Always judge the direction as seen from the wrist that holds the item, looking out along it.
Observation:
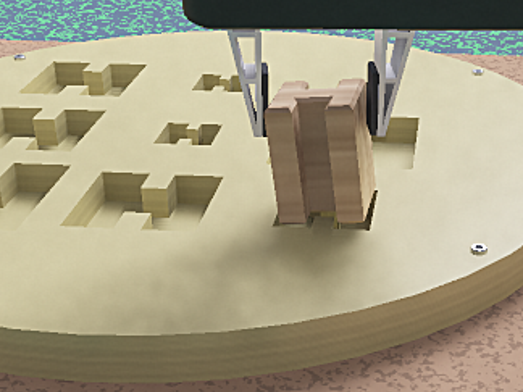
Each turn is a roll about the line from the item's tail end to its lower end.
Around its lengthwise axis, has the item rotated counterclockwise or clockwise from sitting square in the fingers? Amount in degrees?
15° clockwise
